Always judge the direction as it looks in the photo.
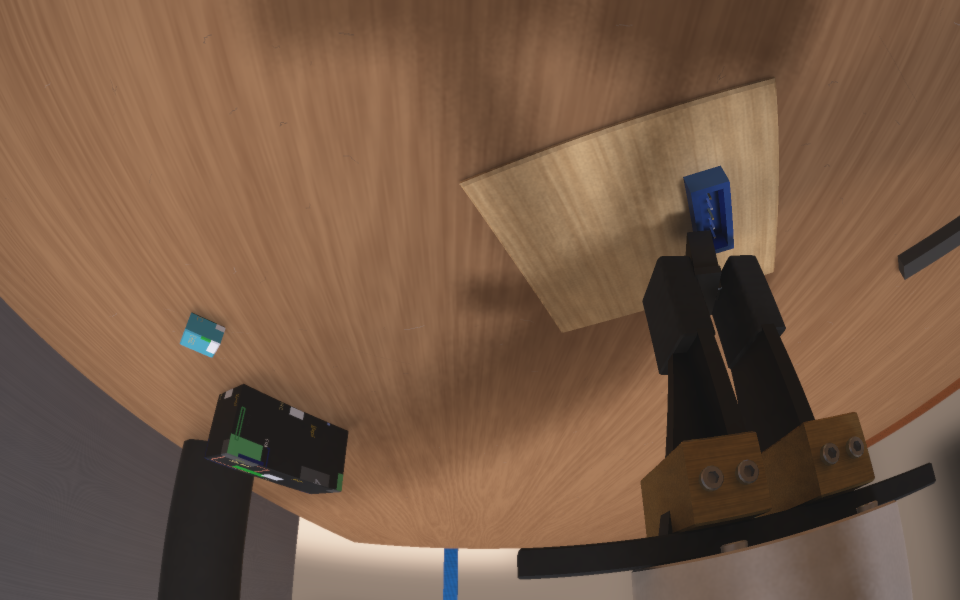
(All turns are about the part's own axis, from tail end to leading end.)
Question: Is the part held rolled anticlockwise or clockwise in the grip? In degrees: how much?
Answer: Anticlockwise, 17 deg
